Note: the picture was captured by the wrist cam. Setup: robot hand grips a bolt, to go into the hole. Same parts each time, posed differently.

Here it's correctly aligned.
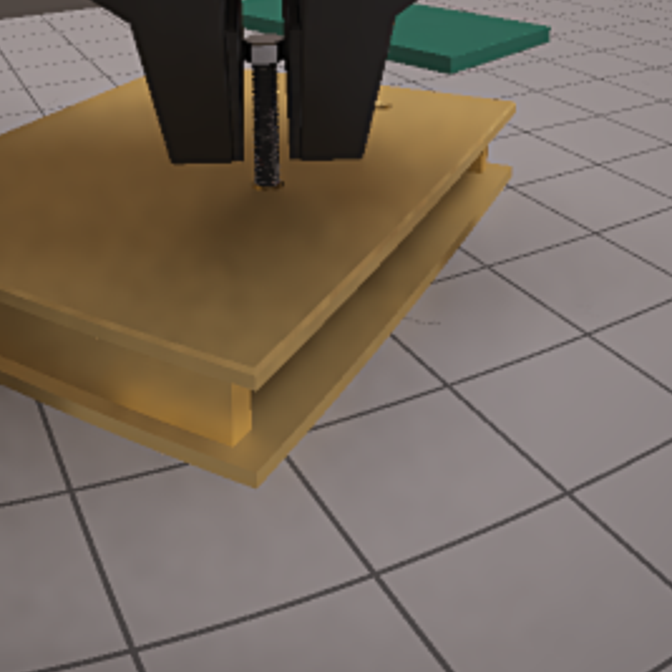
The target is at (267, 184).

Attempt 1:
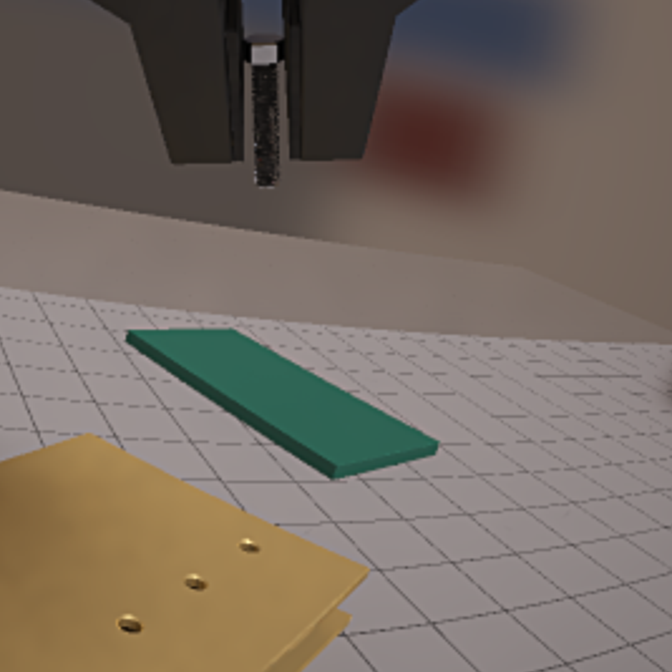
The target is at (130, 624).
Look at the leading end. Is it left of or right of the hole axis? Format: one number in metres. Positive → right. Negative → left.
0.002
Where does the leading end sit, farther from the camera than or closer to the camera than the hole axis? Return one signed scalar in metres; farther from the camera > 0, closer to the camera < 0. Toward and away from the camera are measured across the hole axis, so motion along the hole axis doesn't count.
0.000
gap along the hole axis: 0.062 m

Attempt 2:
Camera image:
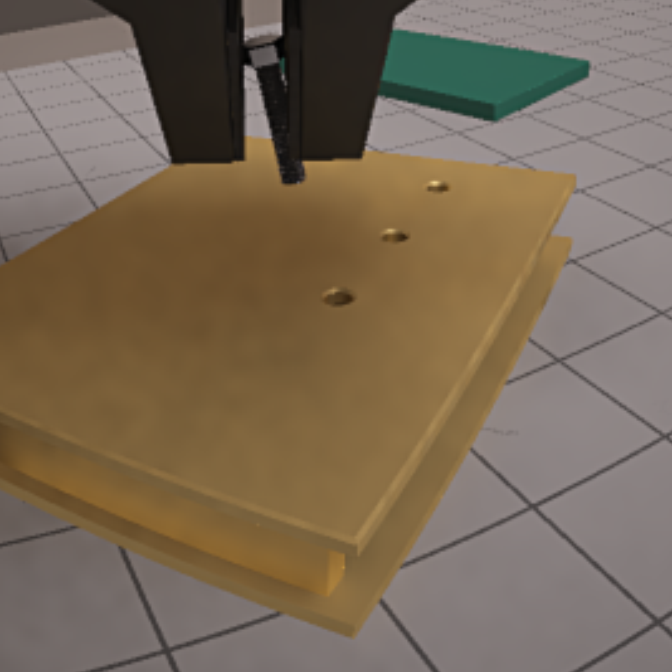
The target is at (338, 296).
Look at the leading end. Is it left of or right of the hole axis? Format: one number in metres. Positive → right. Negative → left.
-0.004
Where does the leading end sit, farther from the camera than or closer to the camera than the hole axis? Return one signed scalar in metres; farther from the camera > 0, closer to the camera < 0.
0.008
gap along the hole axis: 0.011 m

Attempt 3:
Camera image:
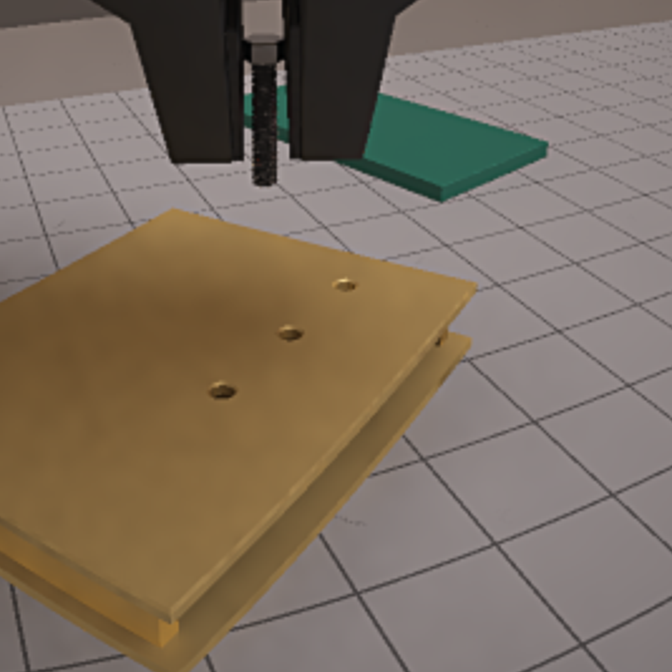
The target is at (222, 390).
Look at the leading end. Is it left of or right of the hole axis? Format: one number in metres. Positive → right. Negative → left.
0.006
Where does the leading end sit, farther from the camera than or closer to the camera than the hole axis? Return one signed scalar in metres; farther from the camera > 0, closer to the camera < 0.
0.000
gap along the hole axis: 0.029 m

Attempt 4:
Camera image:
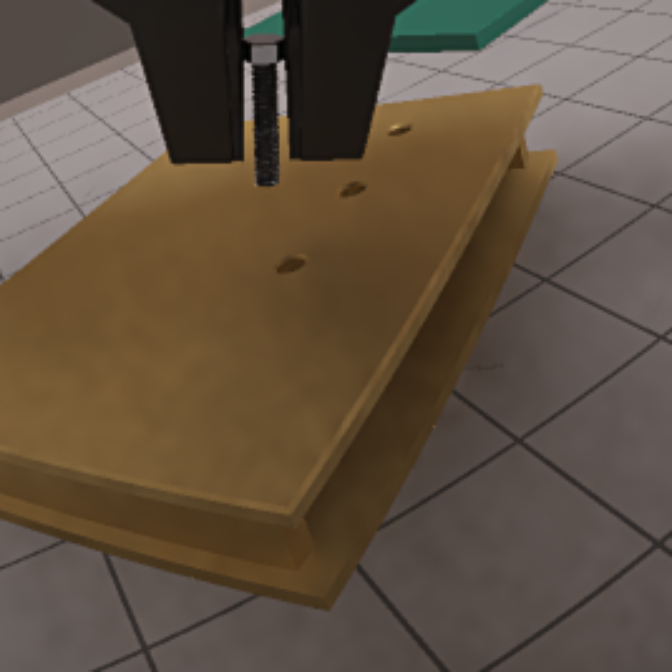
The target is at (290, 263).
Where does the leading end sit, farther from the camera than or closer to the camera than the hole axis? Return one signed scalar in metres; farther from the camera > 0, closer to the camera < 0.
0.009
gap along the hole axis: 0.006 m
